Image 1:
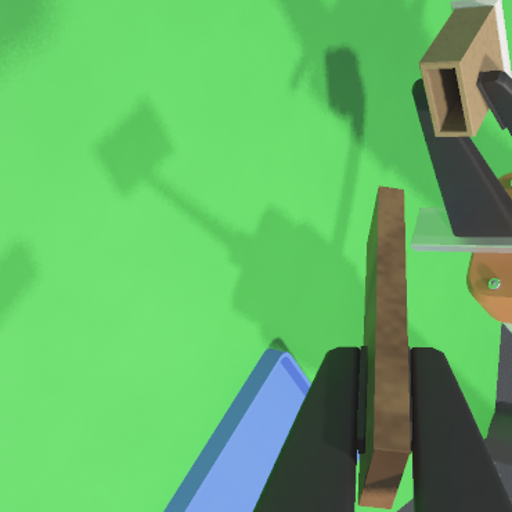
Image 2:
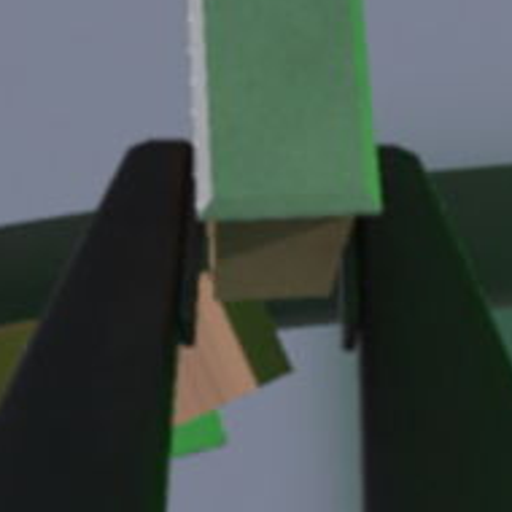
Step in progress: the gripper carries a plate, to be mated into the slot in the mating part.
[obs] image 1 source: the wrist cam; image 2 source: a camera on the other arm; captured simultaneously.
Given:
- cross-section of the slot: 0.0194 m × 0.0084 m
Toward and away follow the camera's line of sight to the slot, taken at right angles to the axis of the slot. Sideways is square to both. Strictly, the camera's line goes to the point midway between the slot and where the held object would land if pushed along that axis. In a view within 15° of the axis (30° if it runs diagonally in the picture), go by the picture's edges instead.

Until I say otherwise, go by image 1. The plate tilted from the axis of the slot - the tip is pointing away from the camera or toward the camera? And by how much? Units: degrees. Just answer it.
away, 14 deg

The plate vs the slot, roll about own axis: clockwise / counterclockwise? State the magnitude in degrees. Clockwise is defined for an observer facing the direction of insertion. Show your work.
Across its tip, its midline runs from (372, 215) to (397, 218)
Matched to the slot, that would run from (372, 219) to (397, 214)
So it's rolled about 24° clockwise
So: clockwise, 24 deg

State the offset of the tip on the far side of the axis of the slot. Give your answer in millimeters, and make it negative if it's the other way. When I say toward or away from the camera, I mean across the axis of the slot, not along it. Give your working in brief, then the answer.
Image 1: tip at (384, 216), slot at (446, 101)
Image 2: tip at (250, 321), slot at (264, 193)
Let g be the gap along the axis, d the offset away from image 1's camera, and s the offset to the right in image 1
s ≈ 1.3 mm
In image 1 it looks 29.9 mm out along the axis: 0.6 g + 0.8 d = 29.9
In image 2 it looks 0.3 mm across the axis (right is positive): 0.74 d - 0.68 s = 0.3
Solving: g = 47.7 mm, d = 1.6 mm
So: 1.6

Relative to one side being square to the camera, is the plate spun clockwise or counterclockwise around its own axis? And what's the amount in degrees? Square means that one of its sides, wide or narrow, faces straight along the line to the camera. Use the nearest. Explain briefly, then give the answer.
Across its tip, its midline runs from (372, 215) to (397, 218)
Square to the camera, that would run from (372, 216) to (397, 216)
So it's rolled about 10° clockwise
So: clockwise, 10 deg

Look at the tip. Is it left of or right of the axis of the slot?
right

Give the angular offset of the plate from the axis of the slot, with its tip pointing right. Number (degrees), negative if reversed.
-17

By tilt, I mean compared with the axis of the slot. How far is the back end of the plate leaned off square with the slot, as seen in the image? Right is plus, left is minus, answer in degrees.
17°

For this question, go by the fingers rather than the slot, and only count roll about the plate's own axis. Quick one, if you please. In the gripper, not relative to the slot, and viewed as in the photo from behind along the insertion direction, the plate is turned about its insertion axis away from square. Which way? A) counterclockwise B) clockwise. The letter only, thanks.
B

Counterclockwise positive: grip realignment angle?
+10°
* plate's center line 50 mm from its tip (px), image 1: (383, 369)
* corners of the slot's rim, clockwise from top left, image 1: (425, 69), (455, 68), (467, 131), (439, 132)
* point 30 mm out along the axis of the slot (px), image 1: (409, 165)
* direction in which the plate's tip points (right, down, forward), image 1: [0.03, -0.70, 0.72]
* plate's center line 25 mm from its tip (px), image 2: (183, 359)
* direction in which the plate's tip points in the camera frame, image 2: [0.40, -0.35, -0.85]
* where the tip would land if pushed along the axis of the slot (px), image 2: (264, 211)
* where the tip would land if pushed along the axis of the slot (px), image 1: (448, 107)
